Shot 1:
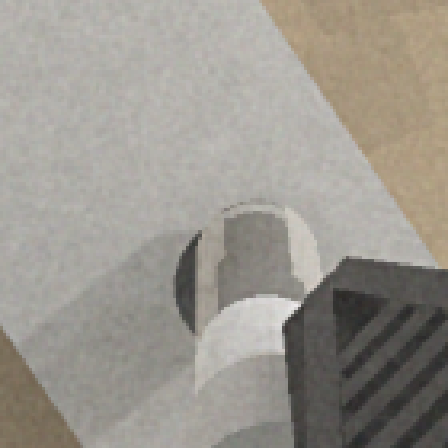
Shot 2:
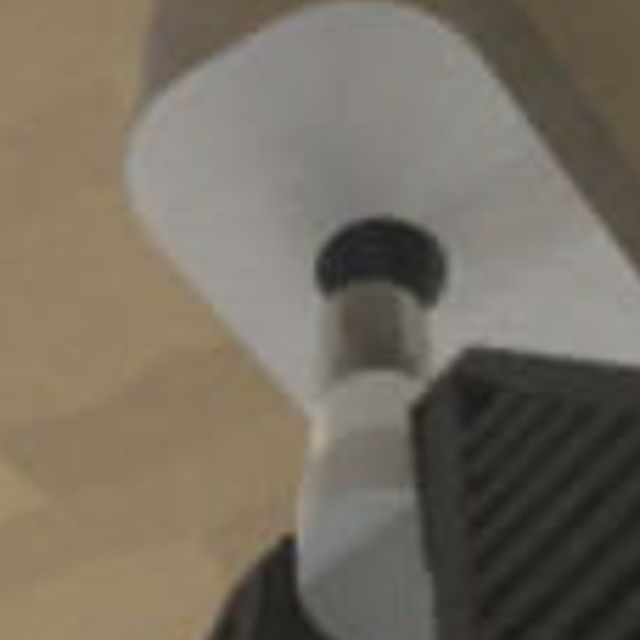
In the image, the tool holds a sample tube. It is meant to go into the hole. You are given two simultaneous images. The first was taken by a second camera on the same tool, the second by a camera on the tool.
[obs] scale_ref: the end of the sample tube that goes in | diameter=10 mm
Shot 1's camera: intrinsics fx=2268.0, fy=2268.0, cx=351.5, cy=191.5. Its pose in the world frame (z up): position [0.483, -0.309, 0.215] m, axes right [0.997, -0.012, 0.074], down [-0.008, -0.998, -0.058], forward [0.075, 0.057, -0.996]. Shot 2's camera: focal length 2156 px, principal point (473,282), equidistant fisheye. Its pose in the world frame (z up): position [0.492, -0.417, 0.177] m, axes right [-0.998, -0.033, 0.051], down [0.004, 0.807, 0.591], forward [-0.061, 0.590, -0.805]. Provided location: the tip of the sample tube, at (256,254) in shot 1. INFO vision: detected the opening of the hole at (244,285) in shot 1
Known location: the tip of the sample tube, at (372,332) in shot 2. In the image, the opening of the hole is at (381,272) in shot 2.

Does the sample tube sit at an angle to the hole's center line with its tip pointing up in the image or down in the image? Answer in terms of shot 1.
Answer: up

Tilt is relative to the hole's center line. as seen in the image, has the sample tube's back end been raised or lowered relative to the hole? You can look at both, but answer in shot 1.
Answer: it's been lowered.

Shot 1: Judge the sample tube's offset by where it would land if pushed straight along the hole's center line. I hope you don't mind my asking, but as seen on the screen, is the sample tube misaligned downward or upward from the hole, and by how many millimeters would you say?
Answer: Upward, 2.5 mm

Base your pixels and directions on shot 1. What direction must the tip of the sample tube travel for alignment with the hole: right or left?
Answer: left

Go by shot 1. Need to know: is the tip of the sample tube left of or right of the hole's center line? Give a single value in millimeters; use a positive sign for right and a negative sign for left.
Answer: 0.9
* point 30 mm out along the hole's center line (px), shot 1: (255,278)
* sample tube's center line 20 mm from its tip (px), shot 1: (263,338)
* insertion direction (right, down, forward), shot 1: [-0.07, 0.06, 1.00]
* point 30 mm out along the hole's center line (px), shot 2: (388,501)
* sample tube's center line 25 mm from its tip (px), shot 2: (379,434)
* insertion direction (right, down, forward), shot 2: [-0.05, -0.59, 0.81]
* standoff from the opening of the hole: 5.5 mm
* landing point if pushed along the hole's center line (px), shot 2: (371,294)
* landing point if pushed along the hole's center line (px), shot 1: (254,256)
